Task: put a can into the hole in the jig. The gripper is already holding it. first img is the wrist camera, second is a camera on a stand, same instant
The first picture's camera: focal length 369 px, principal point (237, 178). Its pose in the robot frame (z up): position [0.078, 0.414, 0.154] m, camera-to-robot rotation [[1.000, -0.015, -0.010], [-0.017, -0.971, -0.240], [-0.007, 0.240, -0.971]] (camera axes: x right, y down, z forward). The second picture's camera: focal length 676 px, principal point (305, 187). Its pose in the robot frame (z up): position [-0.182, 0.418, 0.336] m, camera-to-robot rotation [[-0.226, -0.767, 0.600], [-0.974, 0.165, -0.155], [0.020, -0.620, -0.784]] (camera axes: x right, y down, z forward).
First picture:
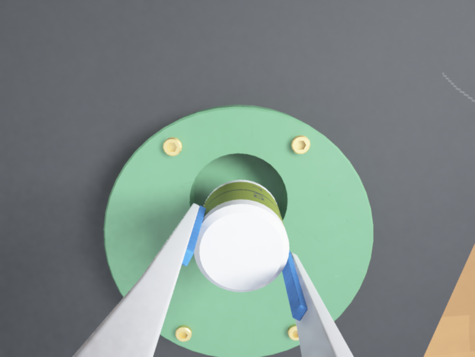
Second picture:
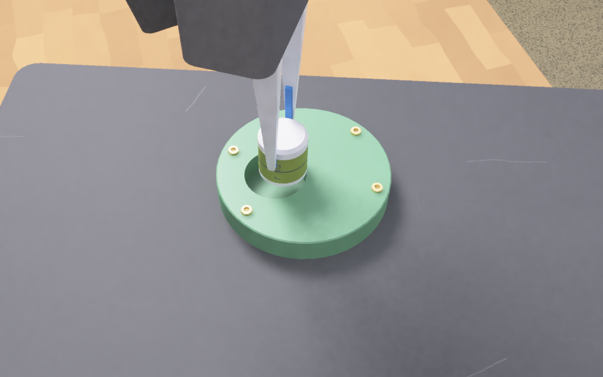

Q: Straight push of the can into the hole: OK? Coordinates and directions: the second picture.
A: No. Shift the can 4.6 mm to the left. Then push it straight in.
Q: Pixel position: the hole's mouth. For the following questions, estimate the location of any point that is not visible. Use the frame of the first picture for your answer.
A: (238, 201)
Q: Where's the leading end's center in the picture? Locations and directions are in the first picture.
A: (240, 215)
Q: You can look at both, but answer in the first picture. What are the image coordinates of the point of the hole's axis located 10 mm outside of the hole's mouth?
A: (238, 210)
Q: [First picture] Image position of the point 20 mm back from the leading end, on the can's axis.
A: (241, 236)
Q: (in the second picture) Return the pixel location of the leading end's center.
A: (282, 170)
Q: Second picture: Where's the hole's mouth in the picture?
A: (275, 174)
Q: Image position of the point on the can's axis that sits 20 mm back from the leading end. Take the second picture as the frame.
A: (283, 147)
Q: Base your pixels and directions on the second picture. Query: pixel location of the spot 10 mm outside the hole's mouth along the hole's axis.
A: (275, 163)
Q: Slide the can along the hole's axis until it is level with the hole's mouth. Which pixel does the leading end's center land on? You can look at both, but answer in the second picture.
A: (282, 171)
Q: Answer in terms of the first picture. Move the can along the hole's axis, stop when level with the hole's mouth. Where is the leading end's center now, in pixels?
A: (240, 213)
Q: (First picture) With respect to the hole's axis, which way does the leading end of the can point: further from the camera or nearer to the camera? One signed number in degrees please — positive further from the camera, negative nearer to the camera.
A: -1
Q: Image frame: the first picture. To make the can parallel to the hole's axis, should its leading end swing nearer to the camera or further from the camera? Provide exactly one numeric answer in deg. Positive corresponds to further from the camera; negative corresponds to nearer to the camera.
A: 1
